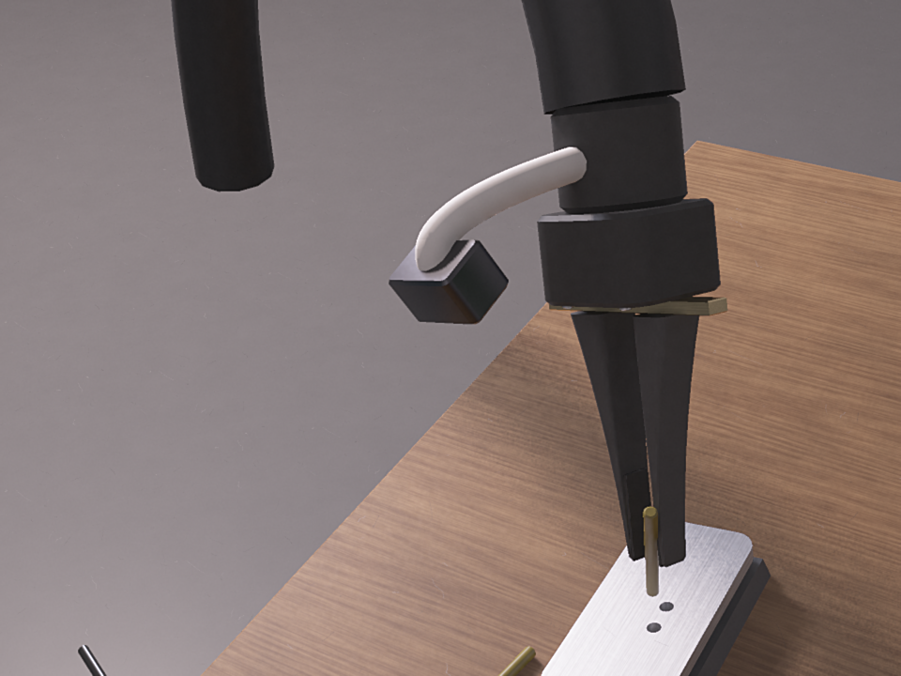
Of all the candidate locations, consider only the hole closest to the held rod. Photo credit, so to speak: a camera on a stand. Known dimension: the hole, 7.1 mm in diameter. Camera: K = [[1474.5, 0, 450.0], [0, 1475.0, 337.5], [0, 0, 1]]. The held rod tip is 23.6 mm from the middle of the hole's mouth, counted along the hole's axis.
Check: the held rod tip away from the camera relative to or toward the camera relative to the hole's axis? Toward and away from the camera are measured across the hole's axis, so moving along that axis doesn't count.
toward

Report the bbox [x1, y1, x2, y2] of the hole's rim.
[646, 622, 661, 632]

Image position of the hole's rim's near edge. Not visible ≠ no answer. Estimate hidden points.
x=654, y=632

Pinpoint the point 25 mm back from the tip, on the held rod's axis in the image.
x=651, y=564

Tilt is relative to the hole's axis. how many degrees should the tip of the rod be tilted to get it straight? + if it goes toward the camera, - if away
+20°

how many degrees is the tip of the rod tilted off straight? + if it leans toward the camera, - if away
-20°

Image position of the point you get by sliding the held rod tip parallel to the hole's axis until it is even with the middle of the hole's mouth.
x=659, y=630

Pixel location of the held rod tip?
x=652, y=591

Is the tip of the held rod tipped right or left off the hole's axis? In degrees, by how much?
4° left

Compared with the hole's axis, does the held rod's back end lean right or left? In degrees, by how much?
4° right

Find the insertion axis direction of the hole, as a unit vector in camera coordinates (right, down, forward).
[0.20, 0.84, 0.50]

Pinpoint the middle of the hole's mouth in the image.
x=653, y=627

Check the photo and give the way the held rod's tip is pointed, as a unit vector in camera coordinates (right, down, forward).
[0.12, 0.62, 0.78]
